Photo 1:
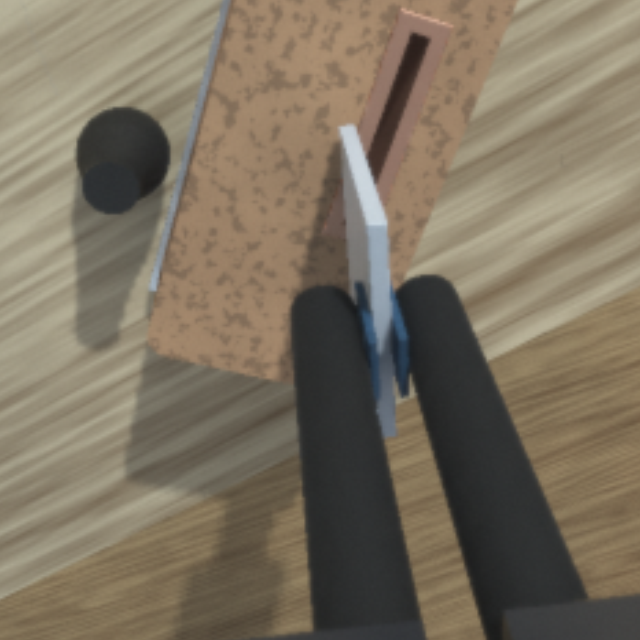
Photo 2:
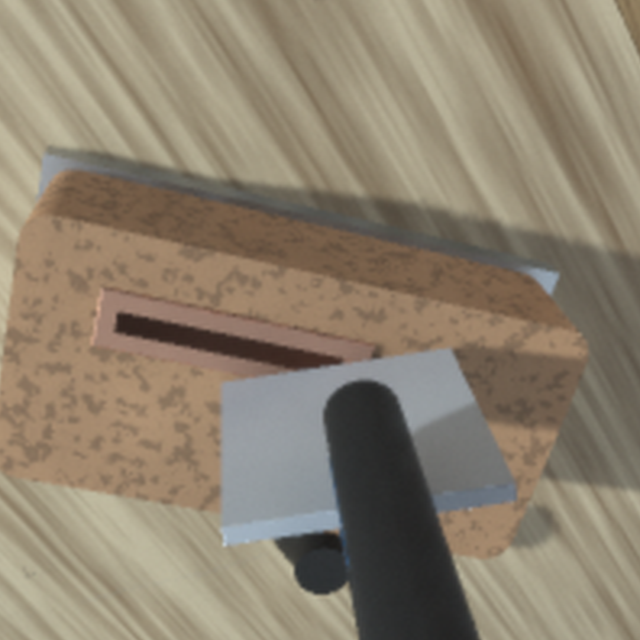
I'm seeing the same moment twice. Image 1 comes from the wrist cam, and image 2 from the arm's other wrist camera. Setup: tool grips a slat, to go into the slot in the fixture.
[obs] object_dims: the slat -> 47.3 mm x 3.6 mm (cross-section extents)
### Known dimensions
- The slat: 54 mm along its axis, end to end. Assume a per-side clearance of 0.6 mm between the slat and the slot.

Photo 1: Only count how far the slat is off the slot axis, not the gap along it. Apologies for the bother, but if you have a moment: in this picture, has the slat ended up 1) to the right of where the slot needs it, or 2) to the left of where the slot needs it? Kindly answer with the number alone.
2

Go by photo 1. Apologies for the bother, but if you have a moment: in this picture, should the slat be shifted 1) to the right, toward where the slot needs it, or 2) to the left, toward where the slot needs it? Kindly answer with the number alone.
1

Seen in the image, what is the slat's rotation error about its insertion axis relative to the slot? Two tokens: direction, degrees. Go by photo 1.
anticlockwise 22

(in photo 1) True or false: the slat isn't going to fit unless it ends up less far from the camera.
True
